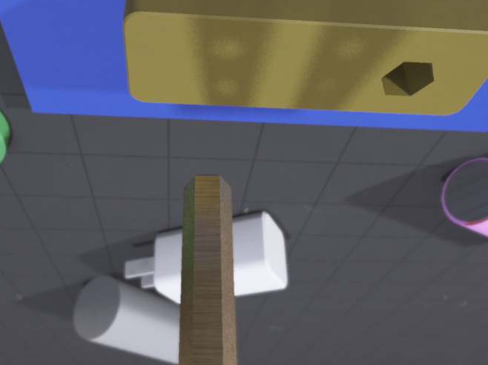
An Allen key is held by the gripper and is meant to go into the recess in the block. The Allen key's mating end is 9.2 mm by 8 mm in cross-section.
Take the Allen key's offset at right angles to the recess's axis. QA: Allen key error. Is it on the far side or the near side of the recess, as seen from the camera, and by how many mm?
Far side, 8.1 mm

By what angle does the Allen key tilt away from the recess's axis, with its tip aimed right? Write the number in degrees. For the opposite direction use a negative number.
-1

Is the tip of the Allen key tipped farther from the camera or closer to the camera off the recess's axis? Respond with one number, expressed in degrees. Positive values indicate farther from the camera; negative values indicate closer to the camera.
6

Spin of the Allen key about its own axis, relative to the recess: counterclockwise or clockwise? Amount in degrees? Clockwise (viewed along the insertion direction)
counterclockwise, 4 degrees

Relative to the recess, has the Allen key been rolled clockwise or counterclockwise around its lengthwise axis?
counterclockwise
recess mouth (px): [407, 79]
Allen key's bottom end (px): [207, 185]
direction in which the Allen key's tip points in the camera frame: [0.00, -0.84, 0.55]
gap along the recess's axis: 11.7 mm
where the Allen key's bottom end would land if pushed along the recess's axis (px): [207, 137]
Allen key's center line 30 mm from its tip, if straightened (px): [208, 339]
